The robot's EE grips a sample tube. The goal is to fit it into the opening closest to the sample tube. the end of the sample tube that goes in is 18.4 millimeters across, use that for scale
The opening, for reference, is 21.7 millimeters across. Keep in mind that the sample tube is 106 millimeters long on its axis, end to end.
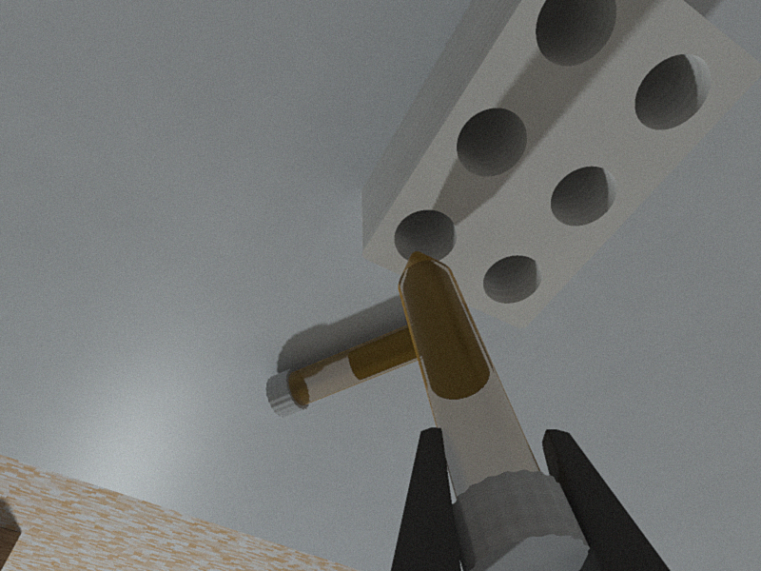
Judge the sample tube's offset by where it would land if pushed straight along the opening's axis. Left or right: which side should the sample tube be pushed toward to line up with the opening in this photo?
right

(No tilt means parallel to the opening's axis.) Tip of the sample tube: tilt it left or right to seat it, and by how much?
Right by 5°

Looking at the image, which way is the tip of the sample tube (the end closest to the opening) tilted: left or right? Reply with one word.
left

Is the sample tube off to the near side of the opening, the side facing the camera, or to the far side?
far

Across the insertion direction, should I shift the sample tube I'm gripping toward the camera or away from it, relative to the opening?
I should shift it toward the camera.

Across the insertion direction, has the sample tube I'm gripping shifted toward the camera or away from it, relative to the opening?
It has shifted away from the camera.
